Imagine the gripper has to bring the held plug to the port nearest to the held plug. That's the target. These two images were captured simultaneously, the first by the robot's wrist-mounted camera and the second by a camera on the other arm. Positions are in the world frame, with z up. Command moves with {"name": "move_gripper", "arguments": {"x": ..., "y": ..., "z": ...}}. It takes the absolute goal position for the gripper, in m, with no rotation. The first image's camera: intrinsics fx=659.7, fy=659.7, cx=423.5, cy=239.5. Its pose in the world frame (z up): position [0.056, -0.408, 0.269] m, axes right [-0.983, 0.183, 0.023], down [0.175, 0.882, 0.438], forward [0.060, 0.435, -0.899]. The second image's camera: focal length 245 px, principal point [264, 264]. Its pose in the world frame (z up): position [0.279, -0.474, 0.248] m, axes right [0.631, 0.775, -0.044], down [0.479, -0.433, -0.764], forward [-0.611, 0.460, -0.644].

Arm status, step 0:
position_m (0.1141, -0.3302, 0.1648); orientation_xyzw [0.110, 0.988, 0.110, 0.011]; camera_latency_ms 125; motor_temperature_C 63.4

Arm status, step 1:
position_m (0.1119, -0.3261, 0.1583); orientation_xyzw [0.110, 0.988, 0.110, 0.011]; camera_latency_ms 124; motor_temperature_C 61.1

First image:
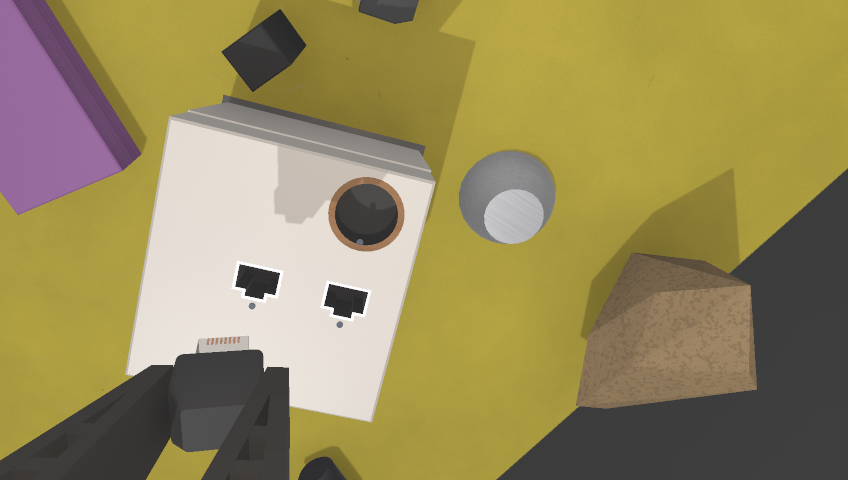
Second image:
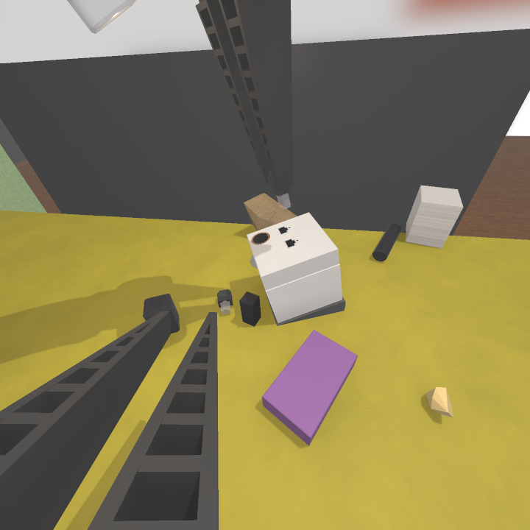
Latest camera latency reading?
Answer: 124 ms

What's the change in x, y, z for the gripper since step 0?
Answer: (-0.0022, 0.0041, -0.0065)

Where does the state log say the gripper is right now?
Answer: (0.1119, -0.3261, 0.1583)
